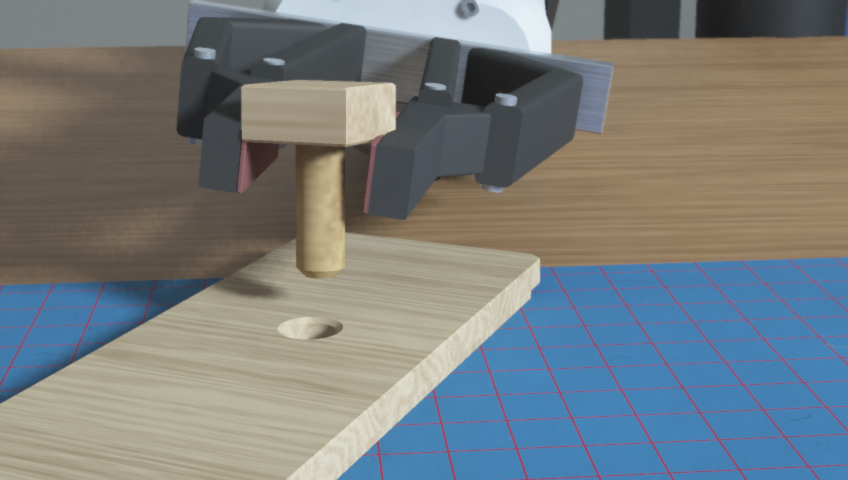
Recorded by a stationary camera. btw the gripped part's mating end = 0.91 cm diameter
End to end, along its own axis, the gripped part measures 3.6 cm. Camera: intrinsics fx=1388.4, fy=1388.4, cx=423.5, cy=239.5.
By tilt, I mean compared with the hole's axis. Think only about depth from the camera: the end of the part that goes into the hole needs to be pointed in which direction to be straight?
Away from the camera

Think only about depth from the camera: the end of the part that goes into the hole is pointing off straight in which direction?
Toward the camera

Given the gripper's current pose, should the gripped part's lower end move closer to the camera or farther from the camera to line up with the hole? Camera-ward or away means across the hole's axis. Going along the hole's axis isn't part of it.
closer

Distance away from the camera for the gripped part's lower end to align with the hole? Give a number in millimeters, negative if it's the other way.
-9.2

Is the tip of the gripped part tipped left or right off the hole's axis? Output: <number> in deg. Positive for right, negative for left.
-1

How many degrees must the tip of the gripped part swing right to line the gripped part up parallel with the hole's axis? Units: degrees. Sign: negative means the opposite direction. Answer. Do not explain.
1

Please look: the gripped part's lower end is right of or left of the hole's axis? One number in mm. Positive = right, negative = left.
2.2

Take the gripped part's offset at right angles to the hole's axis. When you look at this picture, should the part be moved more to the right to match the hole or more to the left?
left
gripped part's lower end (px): (320, 275)
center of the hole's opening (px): (310, 327)
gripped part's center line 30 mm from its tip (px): (320, 115)
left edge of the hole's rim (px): (282, 328)
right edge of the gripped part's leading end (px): (336, 275)
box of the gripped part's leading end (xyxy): [305, 272, 336, 278]
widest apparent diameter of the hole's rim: 55 px
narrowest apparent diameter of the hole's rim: 19 px
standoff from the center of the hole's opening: 7.0 mm
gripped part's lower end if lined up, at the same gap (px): (309, 291)
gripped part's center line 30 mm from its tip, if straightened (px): (316, 118)
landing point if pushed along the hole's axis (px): (321, 310)
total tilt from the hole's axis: 7 degrees
